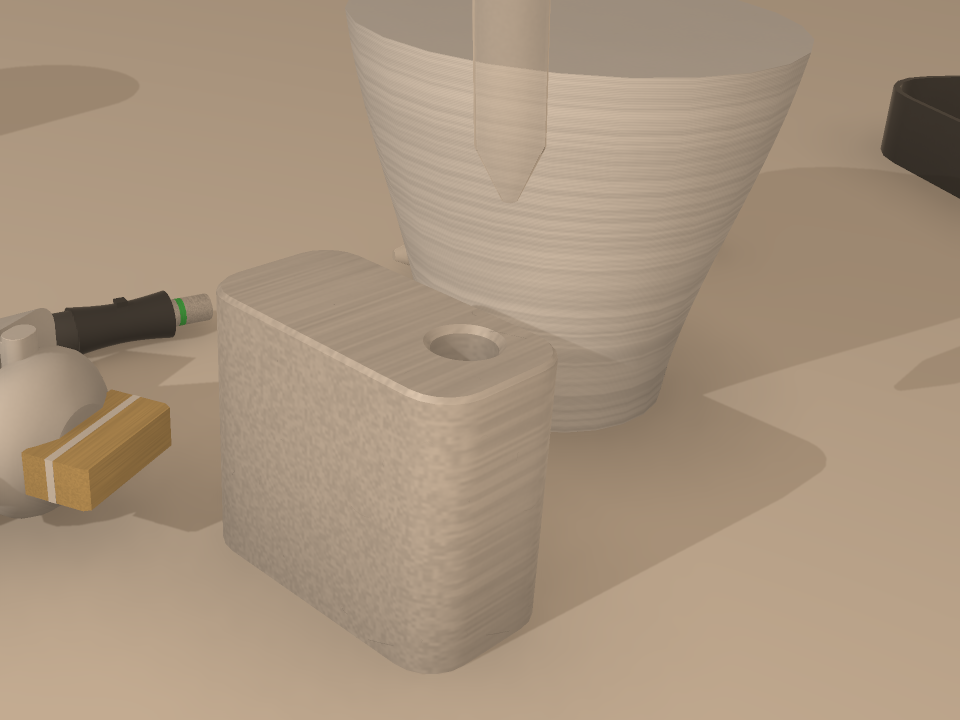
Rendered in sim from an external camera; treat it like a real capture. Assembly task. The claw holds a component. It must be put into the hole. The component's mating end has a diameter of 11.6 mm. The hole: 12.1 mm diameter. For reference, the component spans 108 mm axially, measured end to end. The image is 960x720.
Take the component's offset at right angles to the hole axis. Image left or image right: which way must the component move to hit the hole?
Image left

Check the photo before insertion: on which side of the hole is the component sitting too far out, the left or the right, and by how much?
The right, 6 mm

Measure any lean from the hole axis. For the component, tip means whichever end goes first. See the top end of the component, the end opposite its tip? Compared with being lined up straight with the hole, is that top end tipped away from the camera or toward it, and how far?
Toward the camera, 14 degrees.

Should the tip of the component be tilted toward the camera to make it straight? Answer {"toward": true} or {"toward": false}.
{"toward": true}

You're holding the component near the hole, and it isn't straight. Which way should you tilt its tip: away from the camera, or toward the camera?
toward

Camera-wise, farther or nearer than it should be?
Farther

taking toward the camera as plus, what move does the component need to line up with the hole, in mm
+1 mm

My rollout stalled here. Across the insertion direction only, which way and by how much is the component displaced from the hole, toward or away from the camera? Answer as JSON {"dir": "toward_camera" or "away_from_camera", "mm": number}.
{"dir": "away_from_camera", "mm": 1}

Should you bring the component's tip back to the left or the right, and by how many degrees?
The left, 4°

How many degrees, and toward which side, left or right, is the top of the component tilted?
4 degrees, left

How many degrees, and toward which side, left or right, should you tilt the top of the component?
4 degrees, right
